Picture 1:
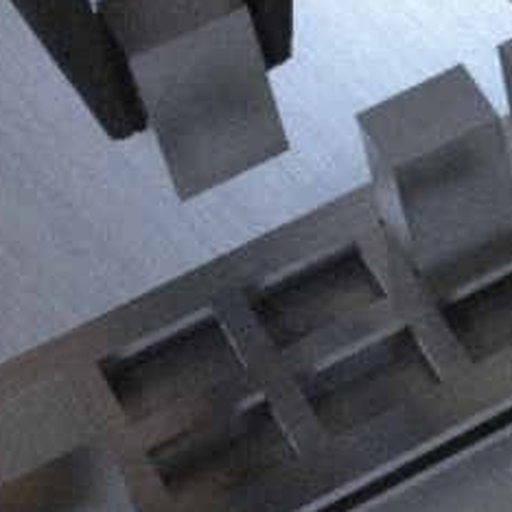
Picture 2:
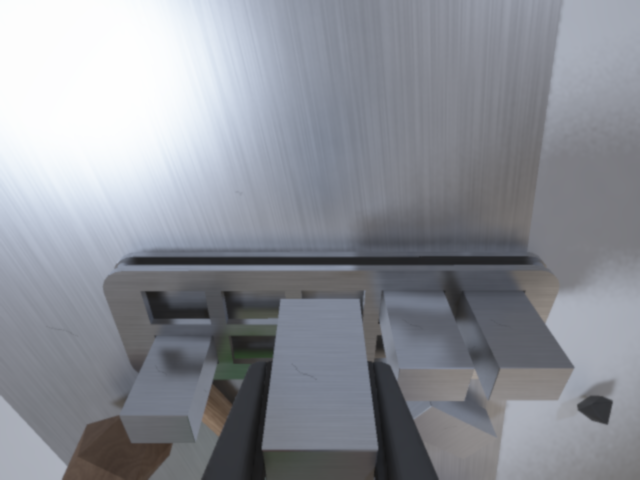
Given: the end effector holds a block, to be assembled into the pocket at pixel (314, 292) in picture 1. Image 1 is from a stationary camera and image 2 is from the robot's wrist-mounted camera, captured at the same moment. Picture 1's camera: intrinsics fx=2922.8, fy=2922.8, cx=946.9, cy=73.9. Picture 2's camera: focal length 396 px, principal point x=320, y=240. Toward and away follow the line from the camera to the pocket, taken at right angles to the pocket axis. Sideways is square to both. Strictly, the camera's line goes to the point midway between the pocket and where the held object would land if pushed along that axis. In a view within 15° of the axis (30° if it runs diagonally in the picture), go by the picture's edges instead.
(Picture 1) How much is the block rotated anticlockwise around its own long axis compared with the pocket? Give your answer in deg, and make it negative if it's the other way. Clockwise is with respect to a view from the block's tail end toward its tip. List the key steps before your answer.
Across its tip, its midline runs from x=163, y=175 to x=272, y=122
Matched to the pocket, that would run from x=163, y=175 to x=272, y=122
So it's rolled about 0°
Answer: 0
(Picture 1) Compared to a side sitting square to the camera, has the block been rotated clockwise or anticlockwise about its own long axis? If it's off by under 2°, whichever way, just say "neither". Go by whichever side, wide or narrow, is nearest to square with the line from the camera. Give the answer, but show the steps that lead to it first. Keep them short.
Across its tip, its midline runs from x=163, y=175 to x=272, y=122
Square to the camera, that would run from x=159, y=167 to x=276, y=130
So it's rolled about 10° anticlockwise
Answer: anticlockwise
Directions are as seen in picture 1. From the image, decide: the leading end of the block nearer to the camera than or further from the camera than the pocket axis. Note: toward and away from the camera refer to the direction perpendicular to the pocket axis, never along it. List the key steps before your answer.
Picture 1: tip at x=218, y=148, pocket at x=314, y=292
Picture 2: tip at x=319, y=318, pocket at x=332, y=307
Let g be the gap along the axis, d the offset away from picture 1's camera, and s the offset to the right in picture 1
s ≈ -8.9 mm
In picture 1 it looks 31.7 mm out along the axis: 0.58 g + 0.82 d + 0.01 s = 31.7
In picture 2 it looks 3.0 mm out along the axis: 0.67 g - 0.72 d + 0.18 s = 3.0
Solving: g = 27.6 mm, d = 19.3 mm
Answer: further
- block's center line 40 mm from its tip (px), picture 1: x=174, y=18
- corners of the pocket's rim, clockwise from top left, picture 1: x=239, y=289, x=350, y=233, x=390, y=294, x=277, y=352
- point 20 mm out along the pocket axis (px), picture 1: x=296, y=234
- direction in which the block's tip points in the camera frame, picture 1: [0.00, 0.60, 0.80]
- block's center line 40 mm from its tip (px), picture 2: x=319, y=449
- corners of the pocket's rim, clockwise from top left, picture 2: x=301, y=290, x=365, y=290, x=362, y=324, x=302, y=324
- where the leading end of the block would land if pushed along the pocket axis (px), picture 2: x=319, y=264
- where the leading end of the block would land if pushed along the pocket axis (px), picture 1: x=245, y=230
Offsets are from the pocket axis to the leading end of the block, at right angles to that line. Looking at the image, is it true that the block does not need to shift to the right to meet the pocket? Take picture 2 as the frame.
No
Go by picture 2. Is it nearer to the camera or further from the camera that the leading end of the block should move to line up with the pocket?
further
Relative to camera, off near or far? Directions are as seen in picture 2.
Near
